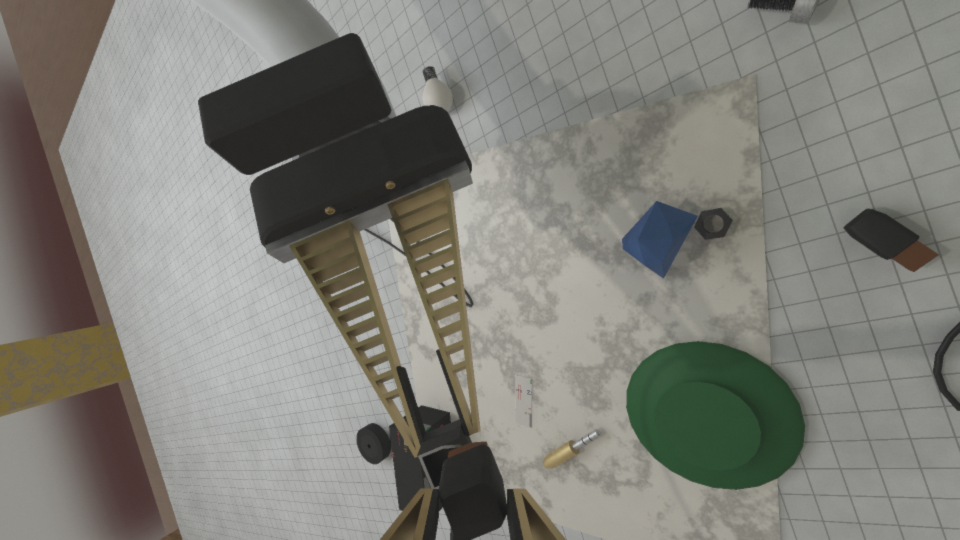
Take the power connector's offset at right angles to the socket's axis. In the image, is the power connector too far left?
No
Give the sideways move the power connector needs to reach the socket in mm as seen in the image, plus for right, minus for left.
-10.2 mm
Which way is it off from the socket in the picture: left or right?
Right
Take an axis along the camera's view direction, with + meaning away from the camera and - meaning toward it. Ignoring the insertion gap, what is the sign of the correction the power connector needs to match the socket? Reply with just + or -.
+
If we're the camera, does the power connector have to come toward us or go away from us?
away from us
